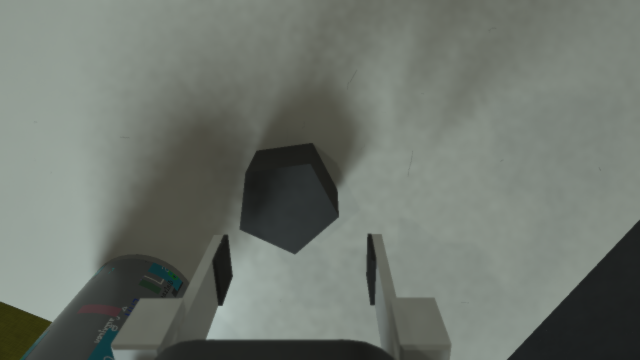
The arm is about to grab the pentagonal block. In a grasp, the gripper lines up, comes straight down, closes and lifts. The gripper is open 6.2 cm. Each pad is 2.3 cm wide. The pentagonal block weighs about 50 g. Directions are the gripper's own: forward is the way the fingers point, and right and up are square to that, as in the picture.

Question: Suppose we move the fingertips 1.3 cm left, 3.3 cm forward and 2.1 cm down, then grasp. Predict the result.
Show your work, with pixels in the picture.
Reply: Open fingertips: [224, 255] and [337, 254]
Their height above the table: 2.2 cm
Way in: clear.
The fingers overlap it by 1.1 cm from their tips.
They only catch its edge, so the first finger pushes it aside.
Answer: A finger catches its edge, and pushes it aside.

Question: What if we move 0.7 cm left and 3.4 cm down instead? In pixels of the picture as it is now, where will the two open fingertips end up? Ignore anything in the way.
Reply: [223, 314] and [350, 314]

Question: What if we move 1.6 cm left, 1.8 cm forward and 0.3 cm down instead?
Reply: [206, 240] and [330, 239]

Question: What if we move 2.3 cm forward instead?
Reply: [240, 231] and [362, 230]

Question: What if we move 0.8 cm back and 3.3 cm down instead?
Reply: [234, 324] and [366, 324]
